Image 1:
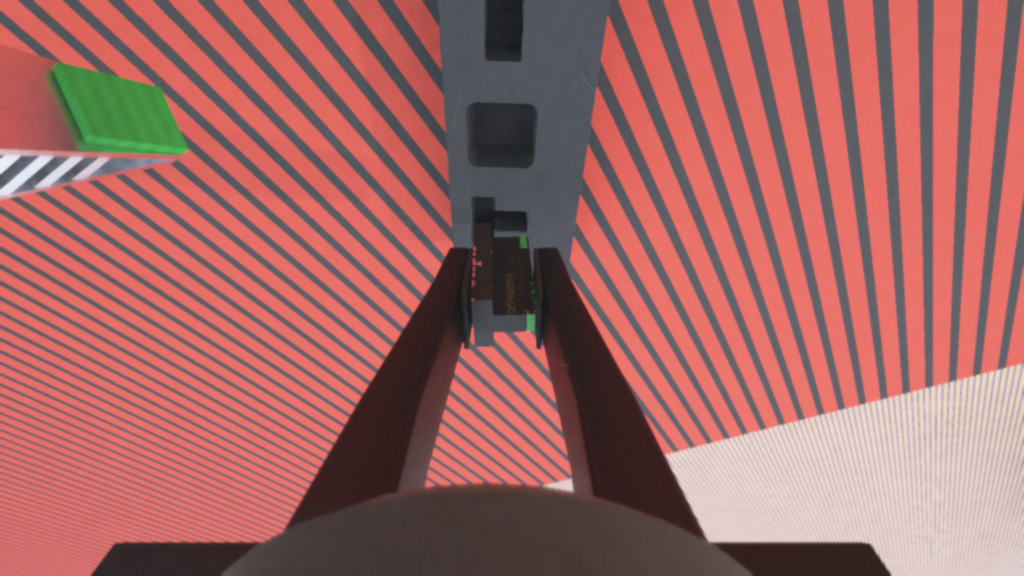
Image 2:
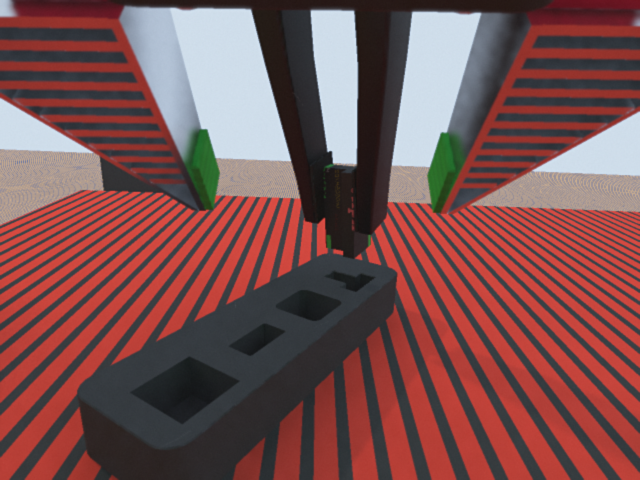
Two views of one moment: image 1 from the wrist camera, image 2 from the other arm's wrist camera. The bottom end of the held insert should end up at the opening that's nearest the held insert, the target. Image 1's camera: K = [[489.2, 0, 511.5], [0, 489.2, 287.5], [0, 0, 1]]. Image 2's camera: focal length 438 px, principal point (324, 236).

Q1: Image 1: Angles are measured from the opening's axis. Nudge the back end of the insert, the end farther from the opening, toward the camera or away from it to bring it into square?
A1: Away from it

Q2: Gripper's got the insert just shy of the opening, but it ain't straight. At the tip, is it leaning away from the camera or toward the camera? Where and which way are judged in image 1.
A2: Away

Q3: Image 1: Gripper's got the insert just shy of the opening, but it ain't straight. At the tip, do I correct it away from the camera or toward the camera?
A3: Toward

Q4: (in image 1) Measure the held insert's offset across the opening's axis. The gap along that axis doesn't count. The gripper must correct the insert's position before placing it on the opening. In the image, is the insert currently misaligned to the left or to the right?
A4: To the right

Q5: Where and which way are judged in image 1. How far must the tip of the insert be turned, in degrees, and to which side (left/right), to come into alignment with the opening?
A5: 2.2 degrees, right

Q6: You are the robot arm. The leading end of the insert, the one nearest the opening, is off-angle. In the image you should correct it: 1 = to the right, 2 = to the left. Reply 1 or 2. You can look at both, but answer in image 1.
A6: 1

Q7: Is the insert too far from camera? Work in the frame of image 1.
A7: No

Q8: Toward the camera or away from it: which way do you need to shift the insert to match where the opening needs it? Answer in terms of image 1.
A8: Away
